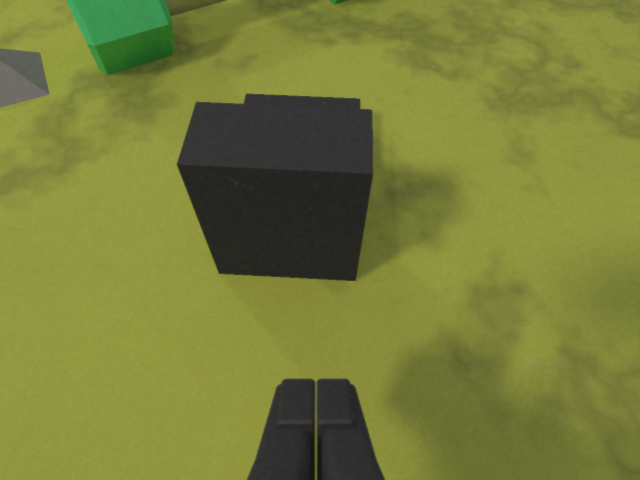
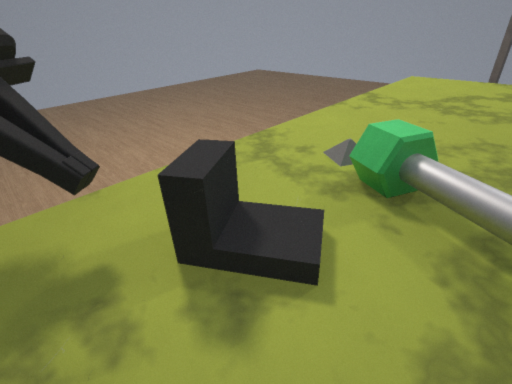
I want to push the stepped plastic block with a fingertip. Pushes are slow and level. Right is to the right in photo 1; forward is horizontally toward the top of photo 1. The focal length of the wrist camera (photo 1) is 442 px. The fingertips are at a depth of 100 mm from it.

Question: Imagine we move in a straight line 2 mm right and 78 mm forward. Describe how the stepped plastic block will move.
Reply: It slides, and turns counterclockwise by about 10° (seen from above).

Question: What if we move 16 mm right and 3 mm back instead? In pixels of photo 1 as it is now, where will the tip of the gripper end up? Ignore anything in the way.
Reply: (388, 431)

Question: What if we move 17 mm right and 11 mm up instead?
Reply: (400, 404)

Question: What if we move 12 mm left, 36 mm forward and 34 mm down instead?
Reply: (280, 324)
